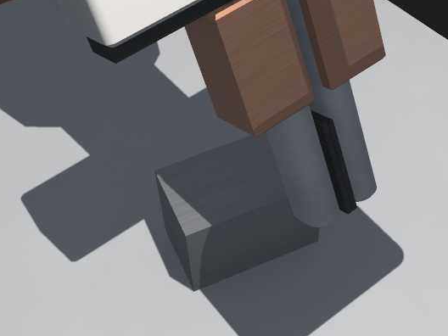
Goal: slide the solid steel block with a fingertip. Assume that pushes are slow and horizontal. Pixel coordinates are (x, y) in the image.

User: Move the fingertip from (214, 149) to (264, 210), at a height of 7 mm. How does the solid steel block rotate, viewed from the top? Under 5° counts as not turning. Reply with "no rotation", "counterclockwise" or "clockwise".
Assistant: clockwise
